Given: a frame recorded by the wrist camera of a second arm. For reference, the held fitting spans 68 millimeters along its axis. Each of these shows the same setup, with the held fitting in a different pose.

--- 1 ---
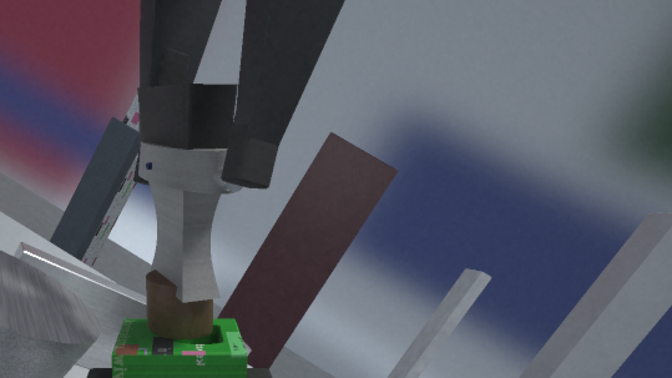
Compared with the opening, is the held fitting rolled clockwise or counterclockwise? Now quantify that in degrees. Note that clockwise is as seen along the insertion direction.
21° counterclockwise

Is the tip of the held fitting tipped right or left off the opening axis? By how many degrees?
0°

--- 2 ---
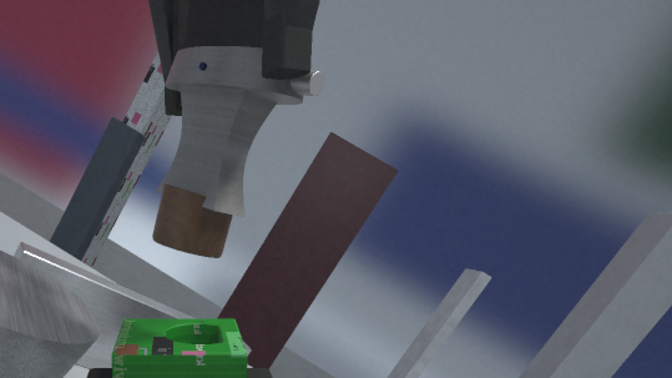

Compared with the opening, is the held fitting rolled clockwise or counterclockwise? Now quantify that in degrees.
35° counterclockwise

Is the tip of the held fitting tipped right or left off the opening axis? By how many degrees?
14° left

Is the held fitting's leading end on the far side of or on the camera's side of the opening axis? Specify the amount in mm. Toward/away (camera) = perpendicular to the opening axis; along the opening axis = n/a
0.7 mm to the far side
